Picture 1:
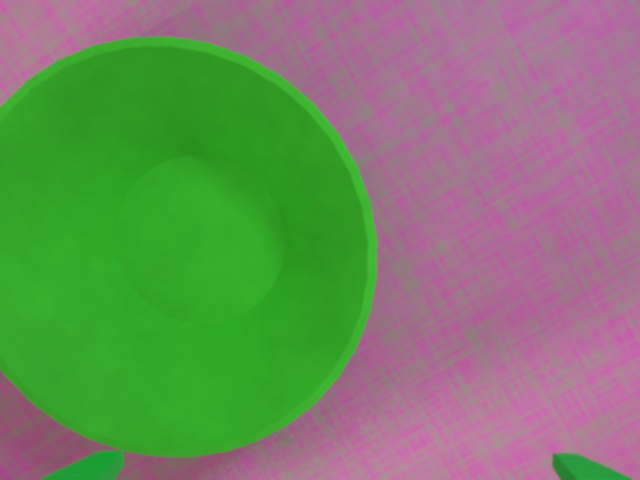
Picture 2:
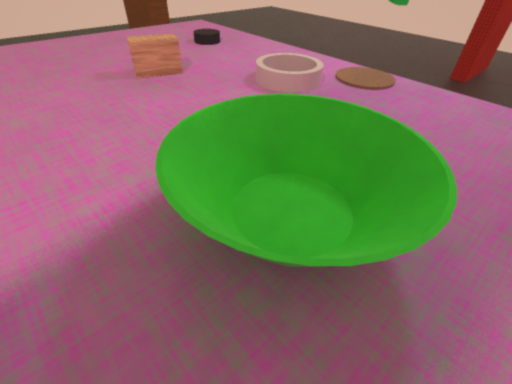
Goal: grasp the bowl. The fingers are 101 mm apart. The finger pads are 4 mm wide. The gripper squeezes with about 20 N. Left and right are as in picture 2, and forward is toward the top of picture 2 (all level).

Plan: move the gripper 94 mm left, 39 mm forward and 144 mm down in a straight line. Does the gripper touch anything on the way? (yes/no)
yes
